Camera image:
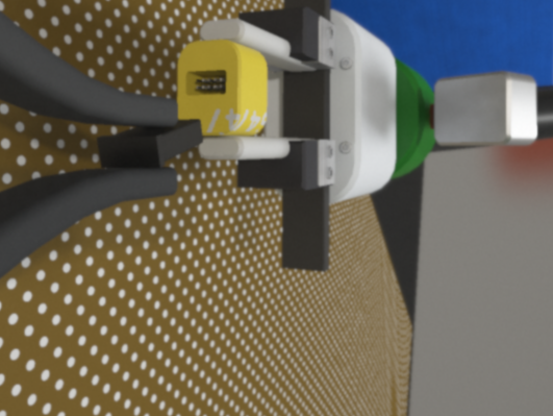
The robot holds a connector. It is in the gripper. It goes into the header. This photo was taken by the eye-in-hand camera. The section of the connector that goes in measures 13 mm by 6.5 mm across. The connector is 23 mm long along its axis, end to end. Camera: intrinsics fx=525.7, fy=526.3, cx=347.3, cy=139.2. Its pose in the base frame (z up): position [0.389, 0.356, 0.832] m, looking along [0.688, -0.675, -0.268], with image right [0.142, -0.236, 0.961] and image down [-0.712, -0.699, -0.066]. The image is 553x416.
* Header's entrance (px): (205, 82)
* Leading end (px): (179, 131)
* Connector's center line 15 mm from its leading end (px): (148, 144)
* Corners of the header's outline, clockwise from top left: (186, 71), (226, 69), (226, 94), (185, 95)
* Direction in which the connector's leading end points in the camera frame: [0.18, -0.22, 0.96]
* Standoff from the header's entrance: 13.0 mm
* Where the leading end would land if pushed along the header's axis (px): (208, 132)
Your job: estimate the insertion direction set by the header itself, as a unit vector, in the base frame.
[0.68, -0.73, 0.06]
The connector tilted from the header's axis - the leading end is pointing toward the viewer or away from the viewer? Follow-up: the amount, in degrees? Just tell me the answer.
10° away
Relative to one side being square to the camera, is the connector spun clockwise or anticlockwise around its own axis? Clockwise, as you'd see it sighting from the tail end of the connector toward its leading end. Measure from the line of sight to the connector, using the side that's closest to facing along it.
Clockwise
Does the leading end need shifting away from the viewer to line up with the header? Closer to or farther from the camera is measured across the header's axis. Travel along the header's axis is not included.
Yes
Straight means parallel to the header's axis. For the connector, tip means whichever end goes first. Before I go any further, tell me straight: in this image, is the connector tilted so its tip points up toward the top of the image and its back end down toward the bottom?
Yes
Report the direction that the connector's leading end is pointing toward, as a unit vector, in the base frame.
[0.84, -0.54, -0.07]
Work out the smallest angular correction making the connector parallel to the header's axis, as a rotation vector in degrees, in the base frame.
[-5, -6, -14]
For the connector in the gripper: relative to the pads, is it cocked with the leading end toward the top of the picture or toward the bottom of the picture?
Up
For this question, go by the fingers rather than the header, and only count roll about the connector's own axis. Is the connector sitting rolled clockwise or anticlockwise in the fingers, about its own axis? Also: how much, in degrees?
1° anticlockwise
